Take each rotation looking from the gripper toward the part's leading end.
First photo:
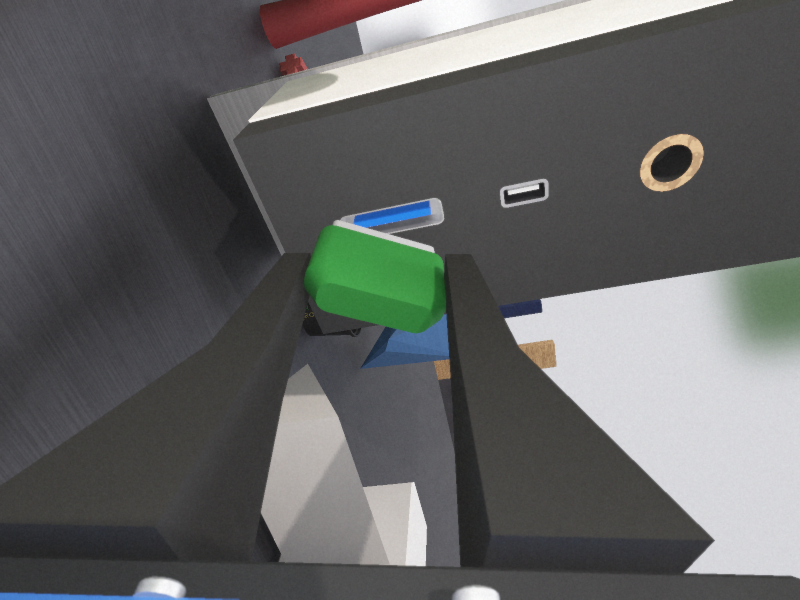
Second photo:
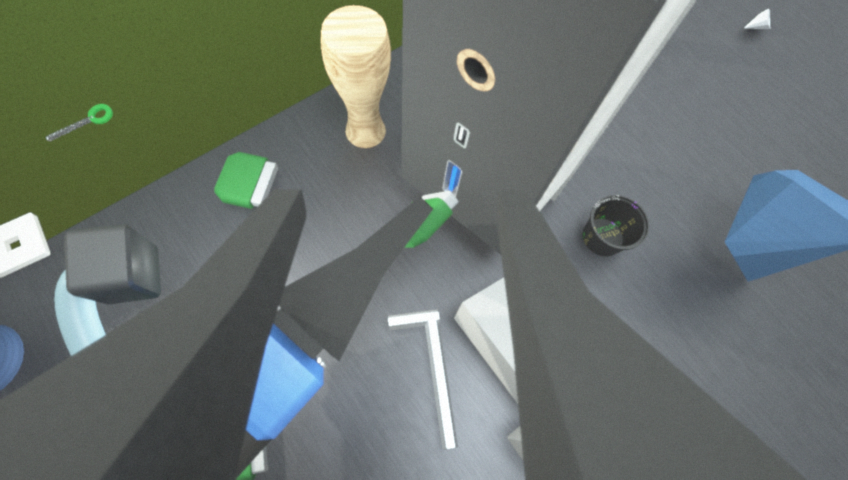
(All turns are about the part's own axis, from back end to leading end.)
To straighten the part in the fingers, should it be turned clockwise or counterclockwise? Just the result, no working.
Counterclockwise

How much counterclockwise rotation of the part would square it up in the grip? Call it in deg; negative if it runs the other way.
18
